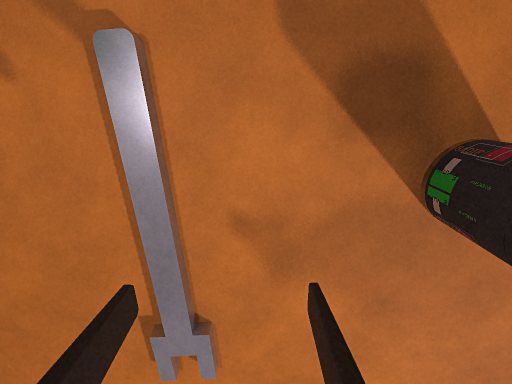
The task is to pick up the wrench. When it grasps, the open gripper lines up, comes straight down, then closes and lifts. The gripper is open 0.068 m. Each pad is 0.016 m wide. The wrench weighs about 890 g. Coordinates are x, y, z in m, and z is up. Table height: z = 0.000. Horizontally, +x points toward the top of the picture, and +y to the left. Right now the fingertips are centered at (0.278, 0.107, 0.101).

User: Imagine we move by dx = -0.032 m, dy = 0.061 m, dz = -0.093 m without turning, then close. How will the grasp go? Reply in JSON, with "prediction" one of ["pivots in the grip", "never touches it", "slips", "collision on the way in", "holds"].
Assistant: {"prediction": "holds"}

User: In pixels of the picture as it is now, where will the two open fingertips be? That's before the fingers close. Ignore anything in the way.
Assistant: (119, 244) and (205, 243)

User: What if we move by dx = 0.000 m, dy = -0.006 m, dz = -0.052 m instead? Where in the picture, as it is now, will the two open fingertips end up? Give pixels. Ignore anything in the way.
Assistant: (185, 233) and (300, 232)

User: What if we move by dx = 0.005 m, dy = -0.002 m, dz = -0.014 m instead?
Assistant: (152, 265) and (305, 263)
